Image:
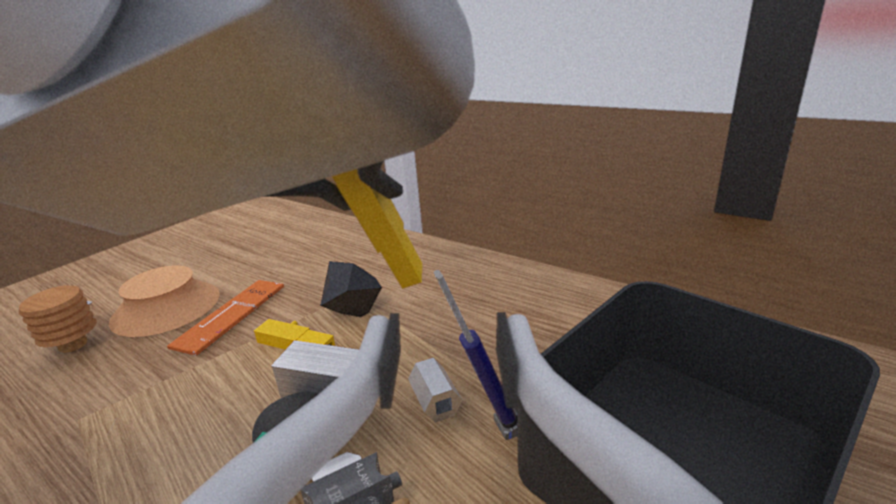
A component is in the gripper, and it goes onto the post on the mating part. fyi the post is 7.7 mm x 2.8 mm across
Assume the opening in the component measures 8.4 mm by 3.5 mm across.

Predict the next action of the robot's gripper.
Tilt the component's rear end 3° farther from the camera, pivoting on its leading end. Roll it 21° counterclockwise, as seen from its rear end. Shift the component 0.0106 m right and 0.0011 m farther from the camera. Then push it straight on.
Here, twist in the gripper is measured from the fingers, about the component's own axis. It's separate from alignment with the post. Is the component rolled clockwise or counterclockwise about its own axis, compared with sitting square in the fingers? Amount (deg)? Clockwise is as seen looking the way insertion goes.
11° counterclockwise
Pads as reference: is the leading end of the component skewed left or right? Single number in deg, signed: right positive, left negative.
0
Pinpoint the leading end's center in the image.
(412, 275)
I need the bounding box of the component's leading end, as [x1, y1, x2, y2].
[401, 262, 422, 289]
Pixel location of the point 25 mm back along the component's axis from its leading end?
(388, 232)
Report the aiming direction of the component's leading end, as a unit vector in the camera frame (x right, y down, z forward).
[0.37, 0.75, 0.55]
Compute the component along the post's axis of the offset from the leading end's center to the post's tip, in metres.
0.0059
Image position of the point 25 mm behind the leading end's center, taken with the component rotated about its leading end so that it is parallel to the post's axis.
(388, 230)
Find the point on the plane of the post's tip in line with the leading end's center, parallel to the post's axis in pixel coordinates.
(417, 285)
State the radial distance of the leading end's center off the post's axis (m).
0.0106
